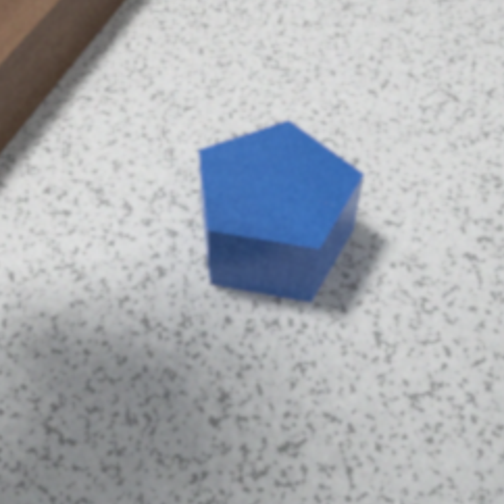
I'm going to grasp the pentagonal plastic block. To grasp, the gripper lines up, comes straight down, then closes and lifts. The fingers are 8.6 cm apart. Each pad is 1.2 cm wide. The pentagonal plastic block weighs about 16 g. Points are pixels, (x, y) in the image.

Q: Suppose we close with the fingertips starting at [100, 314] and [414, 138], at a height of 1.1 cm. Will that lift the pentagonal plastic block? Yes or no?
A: Yes
